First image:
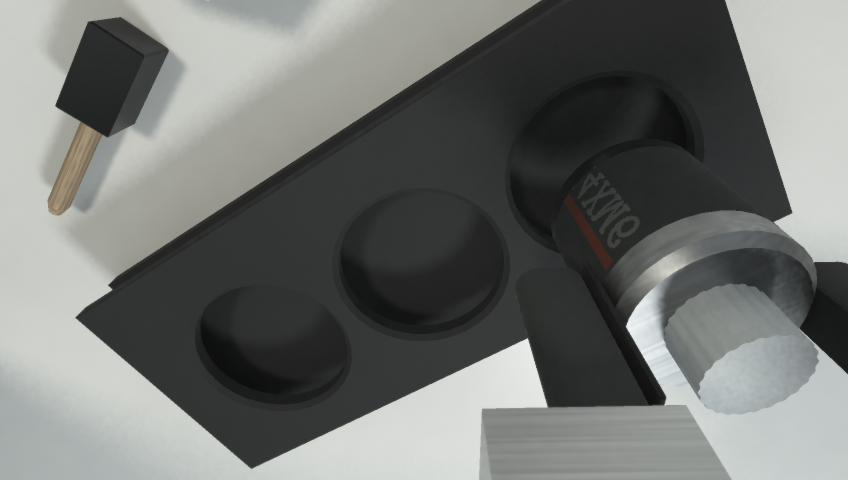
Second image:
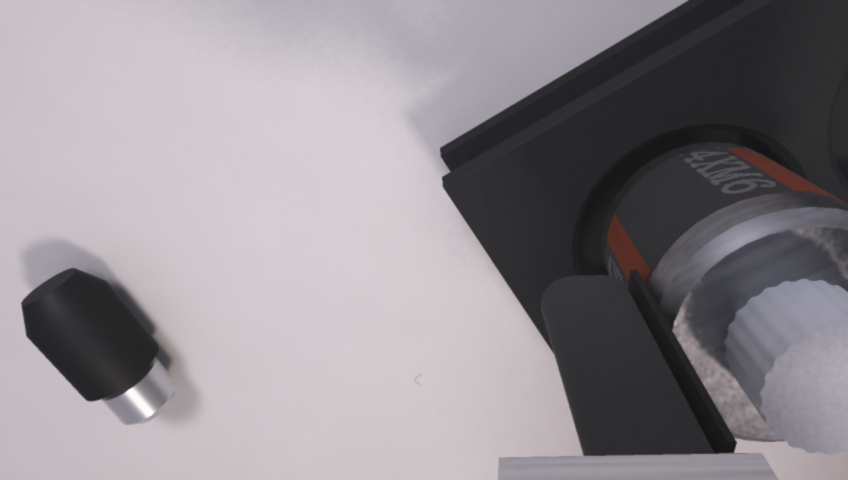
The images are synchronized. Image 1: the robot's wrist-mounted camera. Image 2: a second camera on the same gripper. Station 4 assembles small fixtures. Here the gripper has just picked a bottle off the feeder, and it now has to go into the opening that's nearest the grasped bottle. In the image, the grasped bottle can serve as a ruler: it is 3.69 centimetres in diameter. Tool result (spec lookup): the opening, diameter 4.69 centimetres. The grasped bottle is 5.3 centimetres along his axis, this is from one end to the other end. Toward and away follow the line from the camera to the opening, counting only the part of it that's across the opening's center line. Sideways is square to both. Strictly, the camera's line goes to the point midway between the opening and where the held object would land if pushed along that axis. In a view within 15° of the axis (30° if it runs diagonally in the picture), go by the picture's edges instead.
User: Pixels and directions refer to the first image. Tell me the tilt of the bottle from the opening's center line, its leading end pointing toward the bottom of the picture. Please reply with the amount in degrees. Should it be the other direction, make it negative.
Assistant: -6
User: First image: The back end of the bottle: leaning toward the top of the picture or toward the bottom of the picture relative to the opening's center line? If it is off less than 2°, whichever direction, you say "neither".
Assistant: down
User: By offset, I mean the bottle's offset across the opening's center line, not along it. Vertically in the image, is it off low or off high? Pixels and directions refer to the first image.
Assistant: Low
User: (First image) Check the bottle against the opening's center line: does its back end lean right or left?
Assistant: right
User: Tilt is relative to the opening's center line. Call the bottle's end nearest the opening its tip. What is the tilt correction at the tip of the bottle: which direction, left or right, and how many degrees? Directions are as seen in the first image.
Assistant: Right, 4°
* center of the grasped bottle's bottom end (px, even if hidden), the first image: x=623, y=206
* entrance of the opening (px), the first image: x=603, y=172
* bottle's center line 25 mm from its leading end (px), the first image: x=671, y=268
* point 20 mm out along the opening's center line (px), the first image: x=632, y=204
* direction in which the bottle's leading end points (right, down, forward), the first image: [-0.07, -0.56, 0.83]
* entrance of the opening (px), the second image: x=690, y=238
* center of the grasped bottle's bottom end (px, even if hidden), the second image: x=696, y=233
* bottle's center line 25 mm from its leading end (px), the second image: x=746, y=288
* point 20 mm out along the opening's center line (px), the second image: x=730, y=288
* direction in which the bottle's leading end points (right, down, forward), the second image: [0.06, -0.36, 0.93]
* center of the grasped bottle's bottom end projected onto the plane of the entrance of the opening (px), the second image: x=680, y=214
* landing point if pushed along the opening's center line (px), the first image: x=611, y=193
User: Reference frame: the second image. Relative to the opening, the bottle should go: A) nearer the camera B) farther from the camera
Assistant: B
